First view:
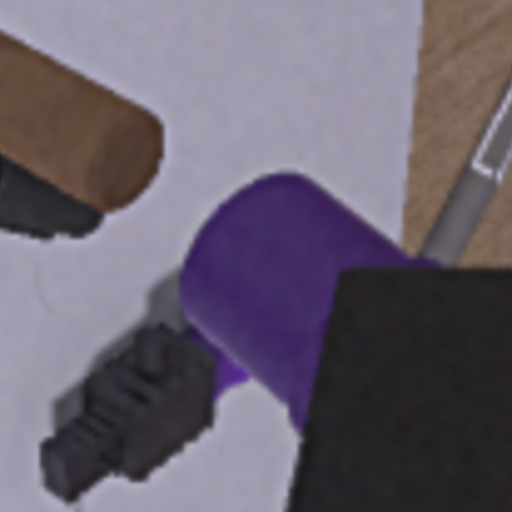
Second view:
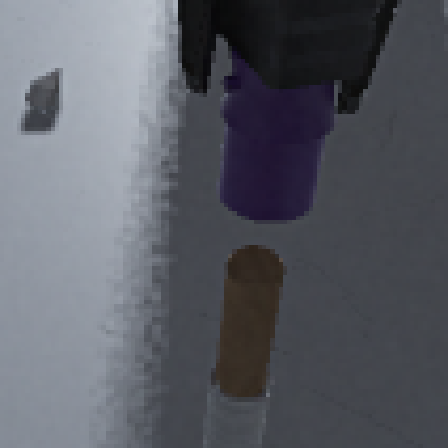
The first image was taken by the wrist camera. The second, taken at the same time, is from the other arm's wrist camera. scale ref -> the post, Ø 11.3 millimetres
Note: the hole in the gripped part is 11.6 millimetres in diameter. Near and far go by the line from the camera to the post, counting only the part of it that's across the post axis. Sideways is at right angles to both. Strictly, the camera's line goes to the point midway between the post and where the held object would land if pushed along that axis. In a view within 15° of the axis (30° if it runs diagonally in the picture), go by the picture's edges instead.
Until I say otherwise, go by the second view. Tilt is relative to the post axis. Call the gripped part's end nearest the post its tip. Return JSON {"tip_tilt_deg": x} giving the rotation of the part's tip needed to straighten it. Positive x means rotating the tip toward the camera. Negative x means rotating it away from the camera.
{"tip_tilt_deg": -11.1}
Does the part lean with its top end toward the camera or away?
away
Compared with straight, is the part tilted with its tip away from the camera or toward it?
It's tilted with its tip toward the camera.
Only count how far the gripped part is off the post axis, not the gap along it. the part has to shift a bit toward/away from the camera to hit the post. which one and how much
toward, 2.0 mm
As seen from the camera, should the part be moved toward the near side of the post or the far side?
near
